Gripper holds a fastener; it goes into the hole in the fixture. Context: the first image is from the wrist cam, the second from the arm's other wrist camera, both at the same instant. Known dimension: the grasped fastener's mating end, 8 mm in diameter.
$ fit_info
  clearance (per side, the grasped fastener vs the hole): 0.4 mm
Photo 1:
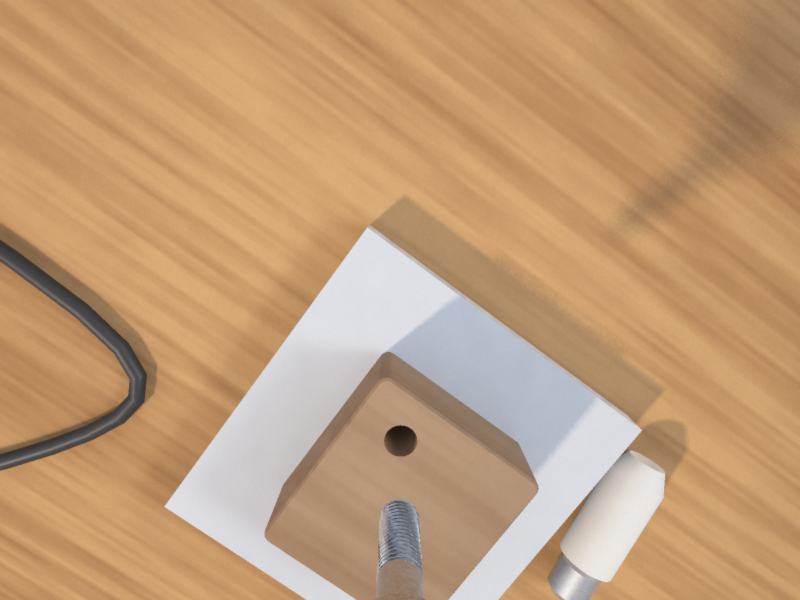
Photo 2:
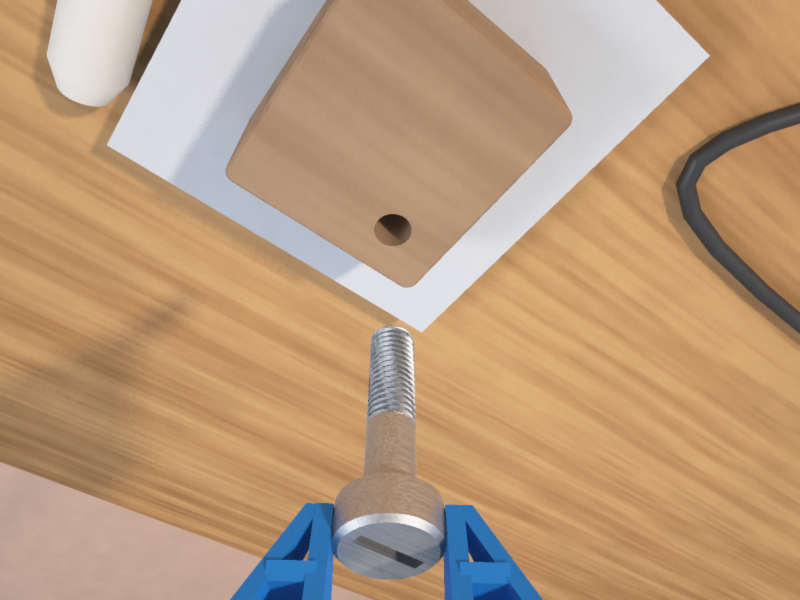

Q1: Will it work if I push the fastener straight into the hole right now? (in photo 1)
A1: Yes. It's lined up and straight, so push it straight in.
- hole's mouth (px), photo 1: [400, 441]
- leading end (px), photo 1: [399, 516]
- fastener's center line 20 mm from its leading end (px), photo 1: [399, 576]
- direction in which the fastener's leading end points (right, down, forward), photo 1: [0.00, -0.18, 0.98]
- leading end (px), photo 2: [392, 340]
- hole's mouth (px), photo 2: [392, 230]
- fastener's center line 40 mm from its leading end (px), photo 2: [388, 538]
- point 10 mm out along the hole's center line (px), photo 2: [392, 254]
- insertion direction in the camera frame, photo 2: [0.00, -0.61, 0.79]
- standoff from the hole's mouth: 38.6 mm
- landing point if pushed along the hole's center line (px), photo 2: [394, 230]
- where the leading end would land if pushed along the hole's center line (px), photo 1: [399, 441]
